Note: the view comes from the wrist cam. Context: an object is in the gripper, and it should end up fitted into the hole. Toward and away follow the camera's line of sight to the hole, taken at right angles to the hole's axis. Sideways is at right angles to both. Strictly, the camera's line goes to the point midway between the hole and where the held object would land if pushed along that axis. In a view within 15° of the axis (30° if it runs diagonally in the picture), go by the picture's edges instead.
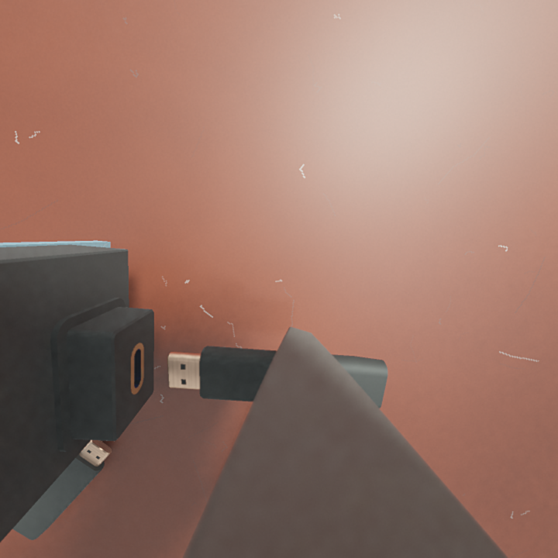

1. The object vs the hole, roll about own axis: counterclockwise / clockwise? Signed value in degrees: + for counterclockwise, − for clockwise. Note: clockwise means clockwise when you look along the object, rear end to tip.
6

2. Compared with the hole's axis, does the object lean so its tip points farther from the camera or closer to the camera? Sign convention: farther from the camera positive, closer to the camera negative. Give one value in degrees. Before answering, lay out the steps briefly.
Tip at (170, 369)
30 mm back along its center line: (310, 379)
If it were straight, that would be at (309, 378)
The difference has a component of 0.9 px closer to the camera
At about 0.83 px/mm, that's 0.9 / 0.83 = 1.1 mm
Its rear end leans asin(1.1 / 30) = 2° that way, so its tip points farther from the camera
Answer: 2

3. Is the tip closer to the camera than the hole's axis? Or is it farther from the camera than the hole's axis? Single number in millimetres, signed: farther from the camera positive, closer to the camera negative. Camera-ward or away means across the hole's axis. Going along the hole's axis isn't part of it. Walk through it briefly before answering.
Tip at (170, 369), hole at (137, 368)
Gap along the axis ≈ 7.1 mm
Pushed straight in, it lands at (135, 367)
Its miss has a component of 1.7 px closer to the camera
Scale that way ≈ 2.14 px/mm
Offset = 1.7 / 2.14 = 0.8 mm
Answer: -0.8

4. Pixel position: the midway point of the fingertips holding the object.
(284, 371)

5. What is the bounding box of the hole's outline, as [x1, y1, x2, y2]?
[133, 348, 141, 388]

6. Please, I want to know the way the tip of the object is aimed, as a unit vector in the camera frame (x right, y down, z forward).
[-1.00, -0.07, -0.01]

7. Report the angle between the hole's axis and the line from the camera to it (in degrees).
66
